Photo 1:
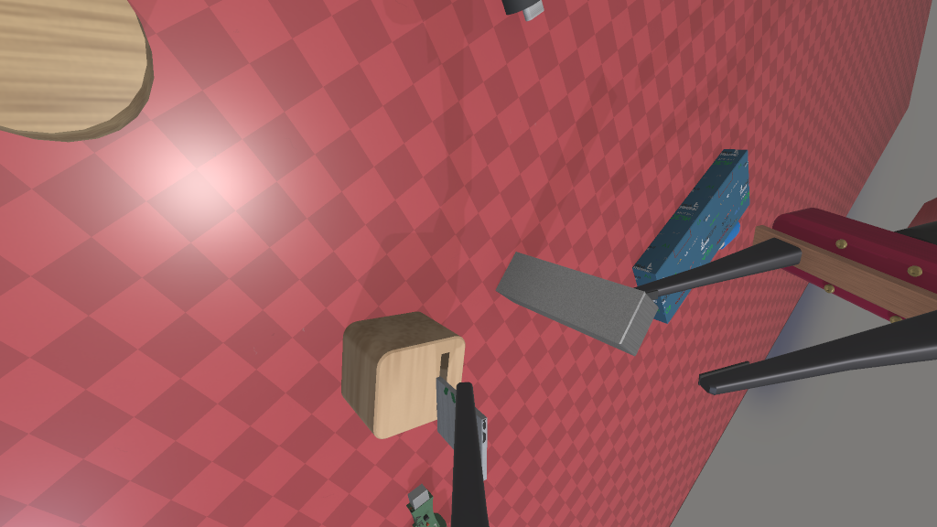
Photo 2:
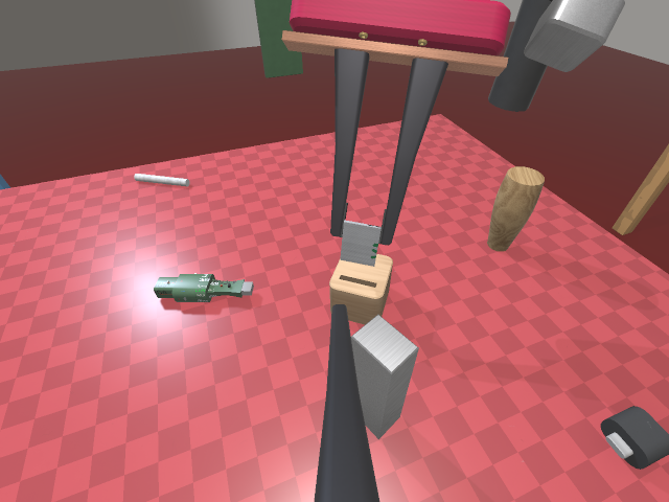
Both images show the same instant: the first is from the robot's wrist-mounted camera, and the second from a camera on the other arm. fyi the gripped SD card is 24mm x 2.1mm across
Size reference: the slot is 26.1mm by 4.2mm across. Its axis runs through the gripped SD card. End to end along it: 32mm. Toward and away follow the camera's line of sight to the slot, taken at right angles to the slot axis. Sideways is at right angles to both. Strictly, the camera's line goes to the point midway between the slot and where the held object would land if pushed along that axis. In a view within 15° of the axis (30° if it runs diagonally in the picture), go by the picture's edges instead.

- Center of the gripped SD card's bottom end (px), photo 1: (438, 404)
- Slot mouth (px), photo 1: (442, 381)
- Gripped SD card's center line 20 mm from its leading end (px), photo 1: (465, 431)
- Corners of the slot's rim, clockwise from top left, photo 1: (441, 354), (449, 352), (444, 407), (436, 410)
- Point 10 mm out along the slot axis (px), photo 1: (457, 392)
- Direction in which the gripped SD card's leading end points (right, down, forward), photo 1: [-0.54, -0.20, 0.82]
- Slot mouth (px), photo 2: (357, 281)
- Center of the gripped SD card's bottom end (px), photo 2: (357, 262)
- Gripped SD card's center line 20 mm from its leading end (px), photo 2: (360, 239)
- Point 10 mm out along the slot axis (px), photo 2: (358, 271)
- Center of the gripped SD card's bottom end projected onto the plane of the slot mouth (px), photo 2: (357, 271)
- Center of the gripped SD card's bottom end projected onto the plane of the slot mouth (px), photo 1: (426, 392)
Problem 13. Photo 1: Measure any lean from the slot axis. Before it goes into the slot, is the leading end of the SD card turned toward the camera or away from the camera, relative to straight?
away
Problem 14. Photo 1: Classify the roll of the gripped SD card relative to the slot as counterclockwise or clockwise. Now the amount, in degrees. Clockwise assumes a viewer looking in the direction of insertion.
6° counterclockwise
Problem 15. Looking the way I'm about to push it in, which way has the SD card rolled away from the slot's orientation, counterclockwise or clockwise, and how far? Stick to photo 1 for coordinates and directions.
Counterclockwise, 6°.
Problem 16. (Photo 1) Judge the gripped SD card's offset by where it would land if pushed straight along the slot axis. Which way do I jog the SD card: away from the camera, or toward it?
away
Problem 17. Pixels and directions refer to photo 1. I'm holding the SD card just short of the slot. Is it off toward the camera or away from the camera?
It's off toward the camera.
